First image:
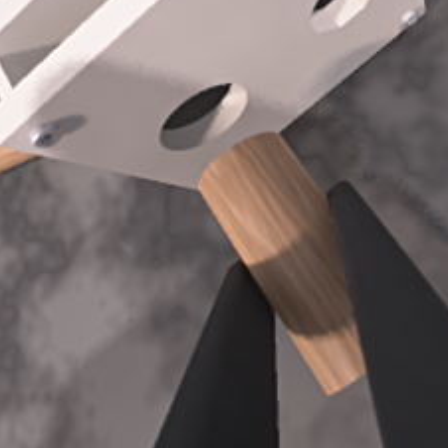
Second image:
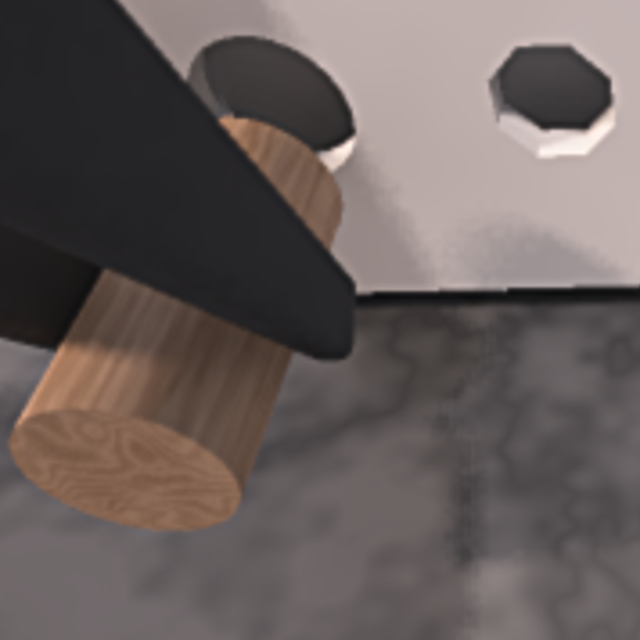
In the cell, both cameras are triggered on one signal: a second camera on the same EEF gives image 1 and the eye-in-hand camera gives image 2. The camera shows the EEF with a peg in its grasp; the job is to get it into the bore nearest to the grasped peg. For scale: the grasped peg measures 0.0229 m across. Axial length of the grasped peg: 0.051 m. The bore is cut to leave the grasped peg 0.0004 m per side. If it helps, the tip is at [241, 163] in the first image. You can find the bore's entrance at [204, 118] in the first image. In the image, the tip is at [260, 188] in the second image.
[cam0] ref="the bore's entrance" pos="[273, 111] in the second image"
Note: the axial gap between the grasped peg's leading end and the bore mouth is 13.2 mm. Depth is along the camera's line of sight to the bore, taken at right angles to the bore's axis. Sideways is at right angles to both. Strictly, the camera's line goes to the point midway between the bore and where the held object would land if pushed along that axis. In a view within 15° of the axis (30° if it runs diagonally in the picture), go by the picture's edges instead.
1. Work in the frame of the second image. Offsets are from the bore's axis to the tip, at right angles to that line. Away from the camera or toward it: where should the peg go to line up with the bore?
Toward it
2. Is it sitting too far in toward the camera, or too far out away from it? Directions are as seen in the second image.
Too far out away from it
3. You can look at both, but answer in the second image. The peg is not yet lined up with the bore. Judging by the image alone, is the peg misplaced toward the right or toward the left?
Toward the right
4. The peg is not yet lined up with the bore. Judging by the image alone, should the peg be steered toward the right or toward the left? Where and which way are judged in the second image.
Toward the left
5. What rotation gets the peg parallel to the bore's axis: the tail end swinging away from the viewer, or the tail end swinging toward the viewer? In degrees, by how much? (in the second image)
0°
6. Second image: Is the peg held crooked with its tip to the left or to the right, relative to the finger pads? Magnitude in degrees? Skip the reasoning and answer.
0°
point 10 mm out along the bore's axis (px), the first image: [226, 150]
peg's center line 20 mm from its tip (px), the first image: [288, 233]
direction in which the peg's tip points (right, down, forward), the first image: [-0.55, -0.76, 0.35]
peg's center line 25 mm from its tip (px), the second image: [204, 309]
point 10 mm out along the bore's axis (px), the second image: [254, 151]
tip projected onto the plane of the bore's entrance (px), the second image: [284, 135]
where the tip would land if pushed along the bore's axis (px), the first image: [212, 122]
